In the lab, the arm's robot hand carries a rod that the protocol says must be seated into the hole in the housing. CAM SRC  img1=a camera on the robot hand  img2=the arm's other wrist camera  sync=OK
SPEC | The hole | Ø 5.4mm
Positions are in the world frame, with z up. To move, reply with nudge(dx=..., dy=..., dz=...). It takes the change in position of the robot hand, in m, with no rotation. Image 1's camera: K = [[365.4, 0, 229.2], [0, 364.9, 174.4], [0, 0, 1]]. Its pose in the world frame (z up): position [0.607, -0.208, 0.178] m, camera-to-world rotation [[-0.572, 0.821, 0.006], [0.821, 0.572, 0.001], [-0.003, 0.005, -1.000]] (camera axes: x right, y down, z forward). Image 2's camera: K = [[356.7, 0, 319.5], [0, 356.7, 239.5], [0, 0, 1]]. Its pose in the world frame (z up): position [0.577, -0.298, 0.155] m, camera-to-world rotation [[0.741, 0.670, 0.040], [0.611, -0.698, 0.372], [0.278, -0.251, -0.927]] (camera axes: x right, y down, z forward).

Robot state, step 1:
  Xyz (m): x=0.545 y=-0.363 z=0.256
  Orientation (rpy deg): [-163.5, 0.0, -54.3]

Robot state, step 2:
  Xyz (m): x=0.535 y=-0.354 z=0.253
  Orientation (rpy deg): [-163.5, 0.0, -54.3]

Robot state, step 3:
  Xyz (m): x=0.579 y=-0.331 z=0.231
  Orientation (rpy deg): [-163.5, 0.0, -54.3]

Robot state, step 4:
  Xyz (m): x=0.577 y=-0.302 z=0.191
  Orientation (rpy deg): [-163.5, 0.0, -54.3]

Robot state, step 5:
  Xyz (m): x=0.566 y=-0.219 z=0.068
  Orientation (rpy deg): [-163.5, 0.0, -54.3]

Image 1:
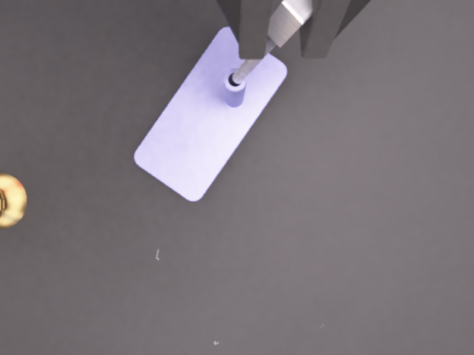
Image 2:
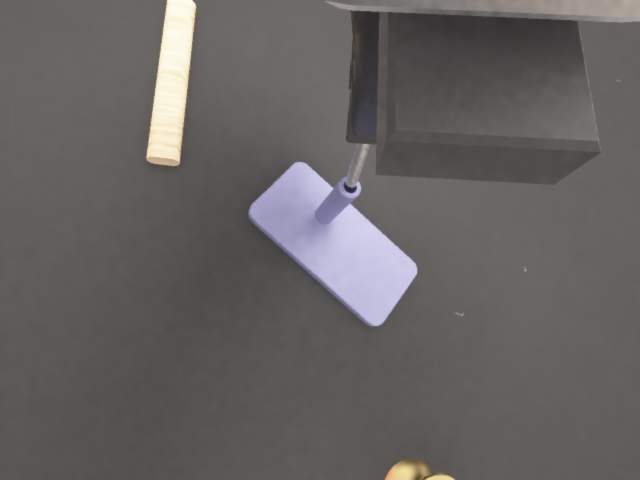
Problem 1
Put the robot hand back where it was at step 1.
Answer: nudge(dx=-0.021, dy=-0.144, dz=0.188)
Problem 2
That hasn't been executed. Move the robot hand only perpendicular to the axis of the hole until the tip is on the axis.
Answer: nudge(dx=0.001, dy=-0.001, dz=0.000)
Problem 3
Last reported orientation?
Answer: [-163.5, 0.0, -54.3]
